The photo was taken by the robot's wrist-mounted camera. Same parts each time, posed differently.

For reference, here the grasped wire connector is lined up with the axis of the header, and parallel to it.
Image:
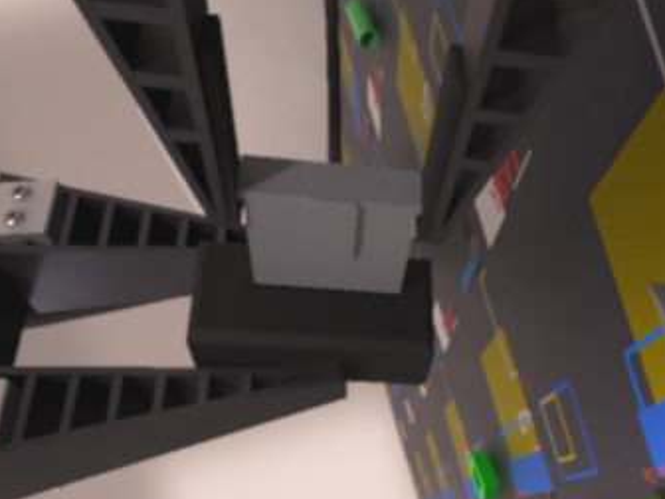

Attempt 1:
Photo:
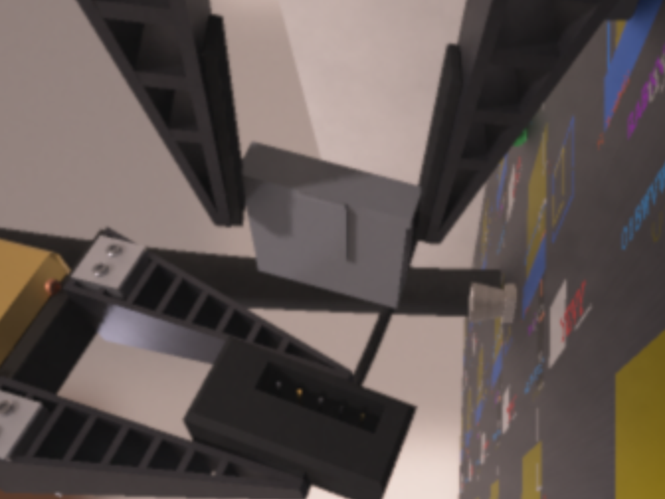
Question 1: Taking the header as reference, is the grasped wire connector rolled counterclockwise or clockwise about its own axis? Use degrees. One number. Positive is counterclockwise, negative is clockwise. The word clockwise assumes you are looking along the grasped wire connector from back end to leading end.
+4
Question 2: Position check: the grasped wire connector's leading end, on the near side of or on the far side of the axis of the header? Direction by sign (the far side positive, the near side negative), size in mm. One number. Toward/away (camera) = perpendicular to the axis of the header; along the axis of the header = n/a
+17.1
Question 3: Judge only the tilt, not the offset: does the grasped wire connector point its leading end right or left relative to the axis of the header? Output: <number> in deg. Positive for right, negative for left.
+3
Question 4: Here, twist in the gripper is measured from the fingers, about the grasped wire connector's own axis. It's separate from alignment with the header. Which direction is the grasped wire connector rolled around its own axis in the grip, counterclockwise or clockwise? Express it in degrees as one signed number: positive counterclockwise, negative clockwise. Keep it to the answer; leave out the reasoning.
-16
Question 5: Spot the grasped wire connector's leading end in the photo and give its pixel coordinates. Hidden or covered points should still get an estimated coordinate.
(332, 275)

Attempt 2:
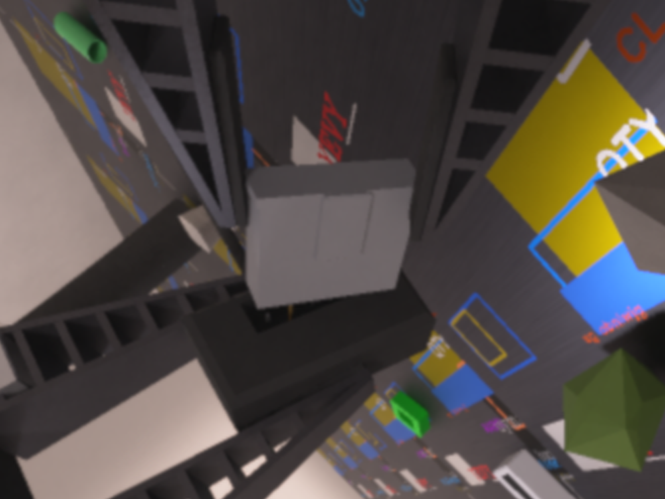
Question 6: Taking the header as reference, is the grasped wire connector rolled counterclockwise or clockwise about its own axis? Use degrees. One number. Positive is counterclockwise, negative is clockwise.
-9
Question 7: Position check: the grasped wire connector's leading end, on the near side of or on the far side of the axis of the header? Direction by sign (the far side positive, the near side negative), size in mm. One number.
-3.7
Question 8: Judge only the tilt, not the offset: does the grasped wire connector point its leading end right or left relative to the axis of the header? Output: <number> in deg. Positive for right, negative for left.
-5
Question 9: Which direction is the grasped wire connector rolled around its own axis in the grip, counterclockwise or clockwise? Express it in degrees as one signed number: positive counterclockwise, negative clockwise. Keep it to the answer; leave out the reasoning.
+22
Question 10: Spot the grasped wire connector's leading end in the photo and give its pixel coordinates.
(322, 285)

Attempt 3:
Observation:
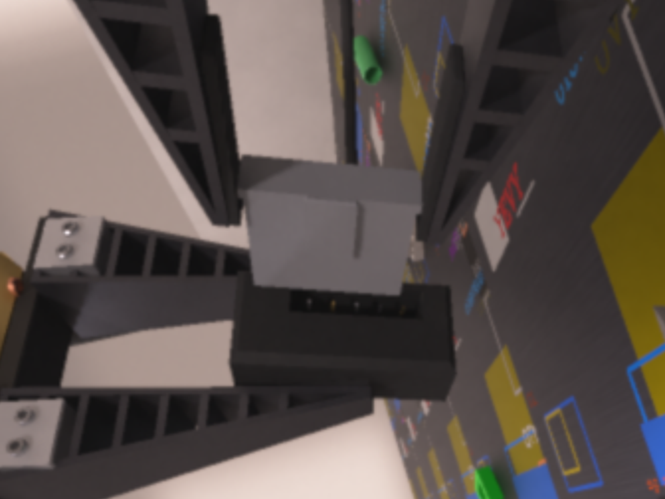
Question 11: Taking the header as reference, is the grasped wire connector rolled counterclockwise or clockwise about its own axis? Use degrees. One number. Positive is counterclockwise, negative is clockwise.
0
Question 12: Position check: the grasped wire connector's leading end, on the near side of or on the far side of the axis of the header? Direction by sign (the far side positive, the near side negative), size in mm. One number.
-3.0
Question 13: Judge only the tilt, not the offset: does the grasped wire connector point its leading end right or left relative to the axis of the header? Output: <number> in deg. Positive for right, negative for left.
0
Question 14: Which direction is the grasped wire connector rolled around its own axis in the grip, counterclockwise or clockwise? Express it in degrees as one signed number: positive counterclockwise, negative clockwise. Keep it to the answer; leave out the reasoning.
0
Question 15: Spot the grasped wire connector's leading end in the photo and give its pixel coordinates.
(328, 276)
